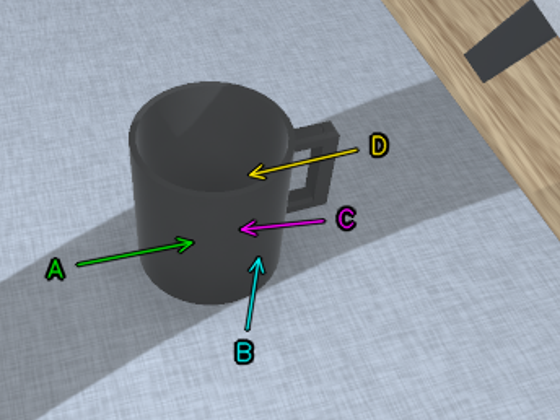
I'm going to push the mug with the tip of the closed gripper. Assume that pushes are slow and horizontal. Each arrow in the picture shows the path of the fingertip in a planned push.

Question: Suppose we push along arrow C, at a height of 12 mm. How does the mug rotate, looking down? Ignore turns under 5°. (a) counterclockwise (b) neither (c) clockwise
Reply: b
